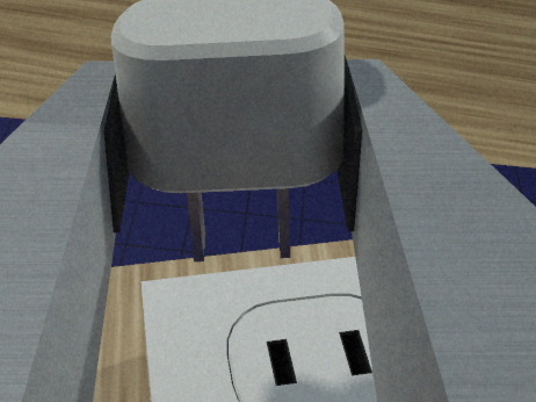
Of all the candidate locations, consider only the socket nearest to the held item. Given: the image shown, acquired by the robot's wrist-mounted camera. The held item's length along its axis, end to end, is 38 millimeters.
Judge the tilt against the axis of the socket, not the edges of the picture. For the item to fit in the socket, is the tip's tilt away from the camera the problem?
No
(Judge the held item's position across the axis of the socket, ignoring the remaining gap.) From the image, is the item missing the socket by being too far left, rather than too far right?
Yes
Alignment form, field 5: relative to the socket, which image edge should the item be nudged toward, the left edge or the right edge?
Right edge
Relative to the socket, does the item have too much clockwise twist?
Yes.
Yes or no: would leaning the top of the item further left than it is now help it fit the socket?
no
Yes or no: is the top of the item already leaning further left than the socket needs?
yes
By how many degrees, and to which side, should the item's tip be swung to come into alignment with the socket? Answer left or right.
5 degrees, left
